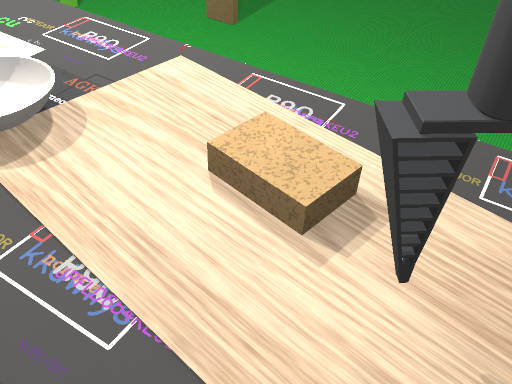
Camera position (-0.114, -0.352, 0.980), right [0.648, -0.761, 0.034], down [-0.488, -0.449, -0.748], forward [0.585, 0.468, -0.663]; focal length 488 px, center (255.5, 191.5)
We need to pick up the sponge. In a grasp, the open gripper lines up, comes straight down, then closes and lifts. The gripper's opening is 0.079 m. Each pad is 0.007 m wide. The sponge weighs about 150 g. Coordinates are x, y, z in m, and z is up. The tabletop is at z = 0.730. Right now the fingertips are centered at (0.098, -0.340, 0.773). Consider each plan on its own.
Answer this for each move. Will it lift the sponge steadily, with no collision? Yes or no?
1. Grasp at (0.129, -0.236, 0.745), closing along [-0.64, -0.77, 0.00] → No
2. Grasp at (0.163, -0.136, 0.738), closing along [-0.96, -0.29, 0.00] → No
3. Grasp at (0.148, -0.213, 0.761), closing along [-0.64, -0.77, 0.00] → No
